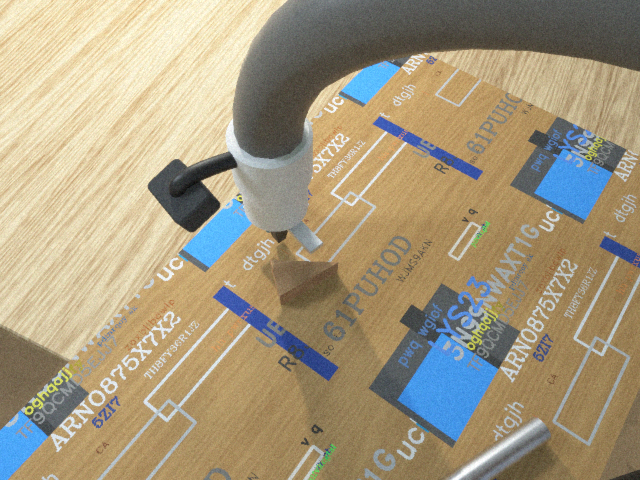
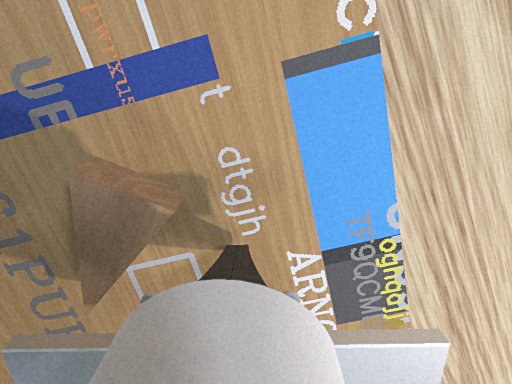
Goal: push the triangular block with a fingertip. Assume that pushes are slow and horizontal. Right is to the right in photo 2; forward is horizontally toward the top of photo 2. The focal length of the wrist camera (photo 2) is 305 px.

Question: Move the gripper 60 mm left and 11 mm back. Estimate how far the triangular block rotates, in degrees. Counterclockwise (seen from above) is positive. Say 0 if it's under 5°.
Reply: -22
